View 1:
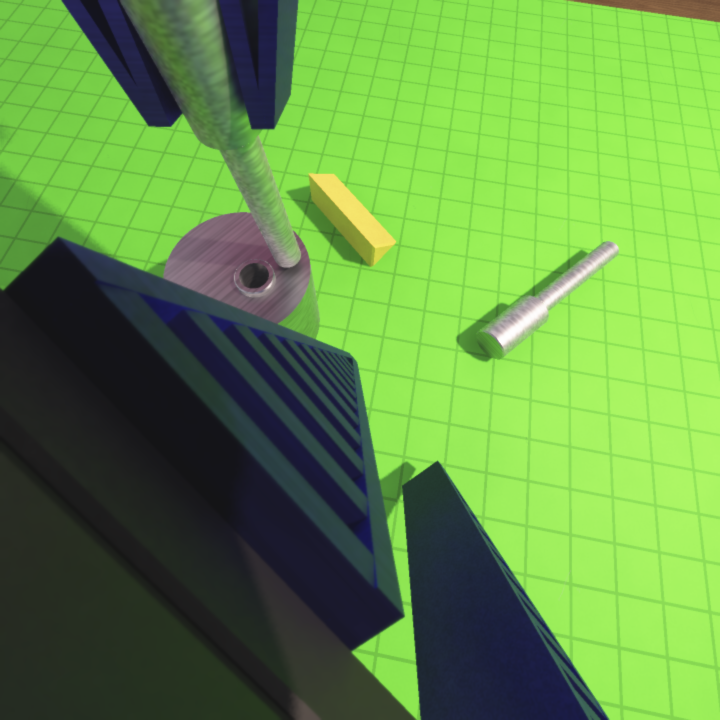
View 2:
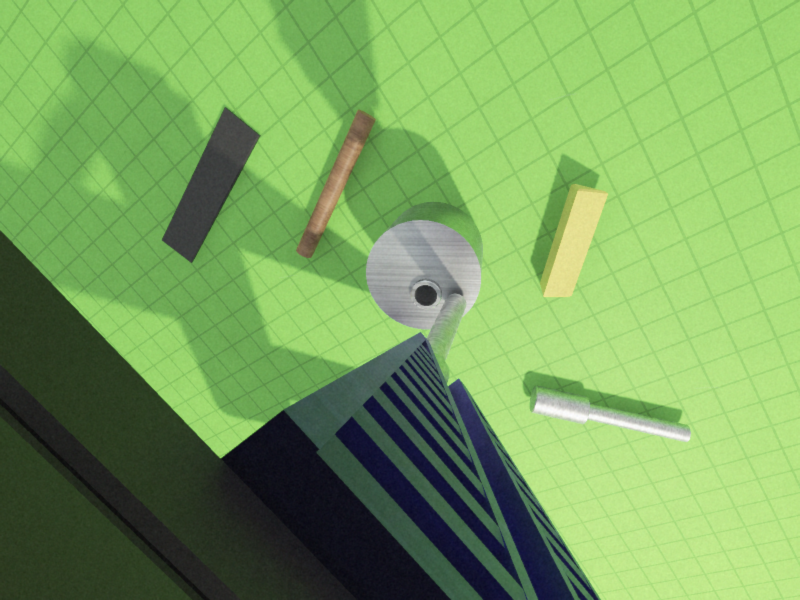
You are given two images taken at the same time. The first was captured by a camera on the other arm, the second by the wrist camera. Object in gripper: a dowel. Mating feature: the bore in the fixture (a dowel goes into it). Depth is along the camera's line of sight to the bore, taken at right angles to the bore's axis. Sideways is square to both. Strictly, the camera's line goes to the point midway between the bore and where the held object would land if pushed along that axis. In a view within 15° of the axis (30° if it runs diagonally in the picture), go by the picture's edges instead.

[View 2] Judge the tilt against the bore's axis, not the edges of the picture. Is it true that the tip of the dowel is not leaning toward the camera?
No
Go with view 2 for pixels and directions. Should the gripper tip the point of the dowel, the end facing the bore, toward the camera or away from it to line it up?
Away from it
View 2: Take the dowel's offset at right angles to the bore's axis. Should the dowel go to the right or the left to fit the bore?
It should go to the left.
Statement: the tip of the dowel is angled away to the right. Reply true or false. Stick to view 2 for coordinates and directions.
true
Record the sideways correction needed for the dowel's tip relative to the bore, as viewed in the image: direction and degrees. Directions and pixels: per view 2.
Left, 5°
